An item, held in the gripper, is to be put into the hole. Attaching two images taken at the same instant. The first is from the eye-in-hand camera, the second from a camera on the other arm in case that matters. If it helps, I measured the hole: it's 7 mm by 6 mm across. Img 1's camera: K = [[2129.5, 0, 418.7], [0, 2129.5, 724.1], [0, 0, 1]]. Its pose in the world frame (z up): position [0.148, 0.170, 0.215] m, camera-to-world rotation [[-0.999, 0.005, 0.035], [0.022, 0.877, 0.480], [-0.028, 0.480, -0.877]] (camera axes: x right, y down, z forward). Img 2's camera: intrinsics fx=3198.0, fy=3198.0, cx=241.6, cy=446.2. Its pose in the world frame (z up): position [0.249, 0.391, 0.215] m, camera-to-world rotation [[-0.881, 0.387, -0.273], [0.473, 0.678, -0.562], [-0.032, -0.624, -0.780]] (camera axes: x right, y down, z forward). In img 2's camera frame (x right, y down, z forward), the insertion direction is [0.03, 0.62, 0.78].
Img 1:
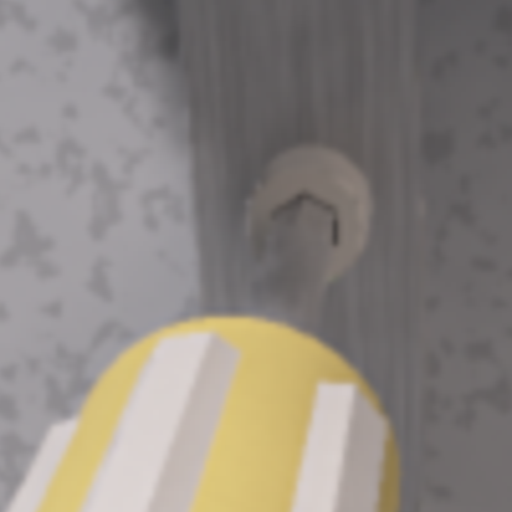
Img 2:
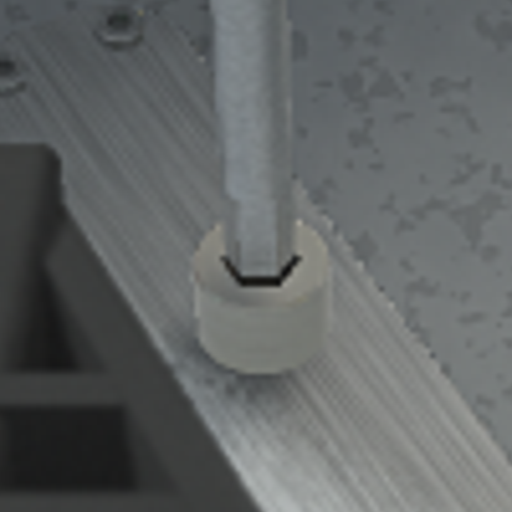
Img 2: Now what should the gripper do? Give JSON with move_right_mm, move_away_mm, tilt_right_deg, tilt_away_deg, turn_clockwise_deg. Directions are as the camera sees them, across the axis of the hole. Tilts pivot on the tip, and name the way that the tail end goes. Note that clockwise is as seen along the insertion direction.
{"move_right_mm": 0.0, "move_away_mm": -0.2, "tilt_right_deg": 0, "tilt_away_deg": 0, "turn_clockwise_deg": 0}
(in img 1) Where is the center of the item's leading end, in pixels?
x=306, y=226
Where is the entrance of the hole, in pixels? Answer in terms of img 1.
x=306, y=227
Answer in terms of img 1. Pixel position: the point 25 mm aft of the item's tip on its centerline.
x=284, y=306
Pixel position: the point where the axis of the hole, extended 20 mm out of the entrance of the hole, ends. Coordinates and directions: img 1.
x=289, y=289
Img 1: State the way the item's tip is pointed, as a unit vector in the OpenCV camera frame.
[0.03, -0.48, 0.88]
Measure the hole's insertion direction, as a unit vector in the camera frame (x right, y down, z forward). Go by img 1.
[0.03, -0.48, 0.88]
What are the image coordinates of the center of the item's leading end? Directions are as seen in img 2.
x=260, y=256
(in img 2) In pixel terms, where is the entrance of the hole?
x=260, y=259
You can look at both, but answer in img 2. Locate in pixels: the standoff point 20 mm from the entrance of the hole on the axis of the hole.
x=253, y=94
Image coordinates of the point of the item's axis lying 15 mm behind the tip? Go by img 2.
x=254, y=134
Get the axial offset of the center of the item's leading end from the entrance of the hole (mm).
0.2
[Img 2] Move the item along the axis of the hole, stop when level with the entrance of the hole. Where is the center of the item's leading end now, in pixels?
x=260, y=258
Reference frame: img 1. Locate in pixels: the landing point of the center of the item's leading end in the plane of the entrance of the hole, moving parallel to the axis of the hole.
x=306, y=225
